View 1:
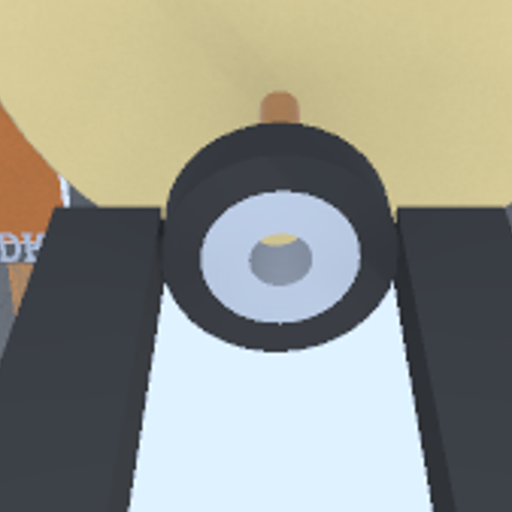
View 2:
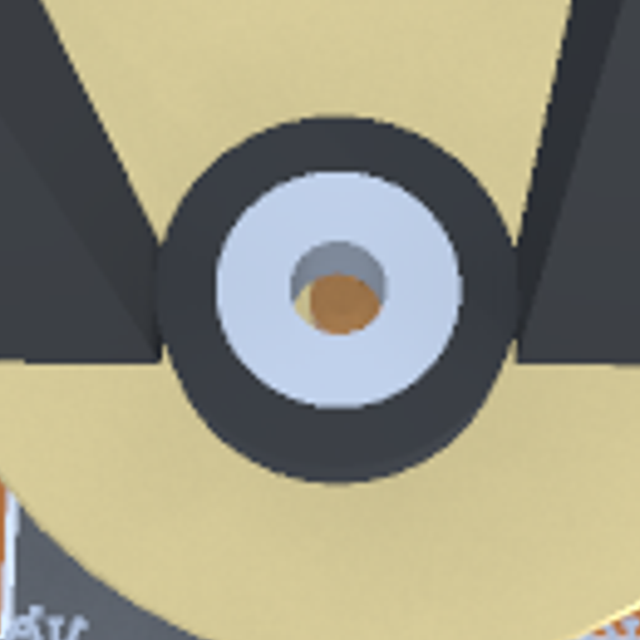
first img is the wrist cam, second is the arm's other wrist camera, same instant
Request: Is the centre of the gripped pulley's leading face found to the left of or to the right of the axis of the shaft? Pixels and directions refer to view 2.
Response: left

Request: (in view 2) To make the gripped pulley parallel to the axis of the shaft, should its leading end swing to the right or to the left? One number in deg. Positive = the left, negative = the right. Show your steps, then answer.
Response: Leading end at [337, 317]
10 mm back along its center line: [338, 284]
If it were straight, that would be at [332, 285]
The difference has a component of 5.8 px to the right
At about 12.87 px/mm, that's 5.8 / 12.87 = 0.5 mm
Its tail end leans asin(0.5 / 10) = 3° that way, so its leading end points to the left
Final answer: -3

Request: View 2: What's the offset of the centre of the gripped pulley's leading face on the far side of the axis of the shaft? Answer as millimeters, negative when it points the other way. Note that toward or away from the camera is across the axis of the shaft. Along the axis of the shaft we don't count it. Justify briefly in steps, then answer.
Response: View 2: leading end at [337, 317], shaft at [343, 295]
View 1: leading end at [277, 220], shaft at [280, 202]
Let g be the gap along the axis, d the offset away from view 2's camera, and s the offset to the right in view 2
s ≈ -0.8 mm
In view 2 it looks -1.8 mm out along the axis: 0.27 g + 0.96 d + 0.01 s = -1.8
In view 1 it looks 2.3 mm out along the axis: 0.51 g - 0.85 d - 0.12 s = 2.3
Solving: g = 0.8 mm, d = -2.1 mm
Final answer: -2.1

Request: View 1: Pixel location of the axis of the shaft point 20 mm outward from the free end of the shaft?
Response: [281, 294]

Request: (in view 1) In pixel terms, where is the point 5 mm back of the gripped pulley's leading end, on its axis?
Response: [279, 241]

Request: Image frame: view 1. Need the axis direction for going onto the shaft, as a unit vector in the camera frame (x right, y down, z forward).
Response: [0.00, -0.57, 0.82]

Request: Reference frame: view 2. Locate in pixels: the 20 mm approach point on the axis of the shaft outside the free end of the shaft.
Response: [333, 220]

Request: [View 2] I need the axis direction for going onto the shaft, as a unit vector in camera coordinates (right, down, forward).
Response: [-0.01, 0.19, 0.98]

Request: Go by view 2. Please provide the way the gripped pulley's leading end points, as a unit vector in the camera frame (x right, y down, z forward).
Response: [-0.05, 0.19, 0.98]

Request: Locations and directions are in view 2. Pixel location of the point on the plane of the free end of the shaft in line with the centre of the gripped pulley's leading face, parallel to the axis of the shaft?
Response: [338, 320]

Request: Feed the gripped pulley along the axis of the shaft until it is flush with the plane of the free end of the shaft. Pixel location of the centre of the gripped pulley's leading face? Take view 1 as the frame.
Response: [277, 217]
